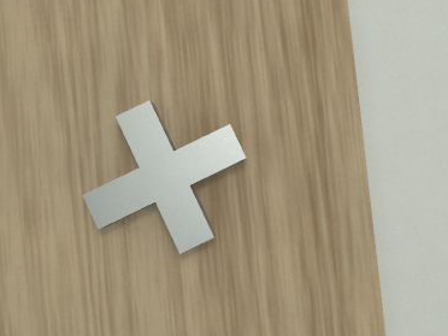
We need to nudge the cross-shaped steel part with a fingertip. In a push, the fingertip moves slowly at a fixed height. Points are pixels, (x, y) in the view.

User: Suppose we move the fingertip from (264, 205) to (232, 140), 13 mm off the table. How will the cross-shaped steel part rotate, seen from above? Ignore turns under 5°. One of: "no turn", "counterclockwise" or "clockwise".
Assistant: counterclockwise
